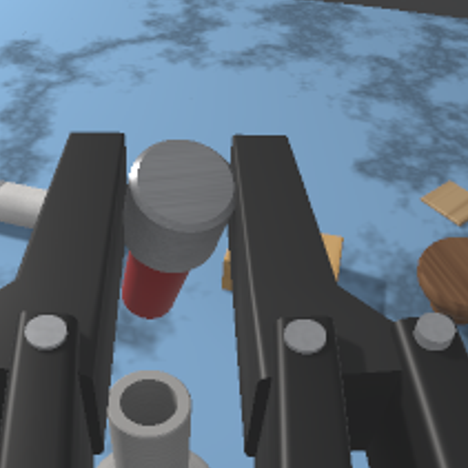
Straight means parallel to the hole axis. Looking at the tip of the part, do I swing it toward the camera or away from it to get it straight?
Toward
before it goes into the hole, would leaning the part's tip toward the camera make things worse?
no
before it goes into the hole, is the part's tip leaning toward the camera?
no
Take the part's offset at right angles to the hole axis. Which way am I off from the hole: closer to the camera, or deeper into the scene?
Deeper into the scene.
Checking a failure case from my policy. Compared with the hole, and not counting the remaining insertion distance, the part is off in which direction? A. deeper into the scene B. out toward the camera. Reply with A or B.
A
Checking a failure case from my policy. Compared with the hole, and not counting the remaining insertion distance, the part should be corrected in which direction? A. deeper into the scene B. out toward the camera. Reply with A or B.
B
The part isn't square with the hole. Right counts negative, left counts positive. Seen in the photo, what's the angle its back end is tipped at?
-8°
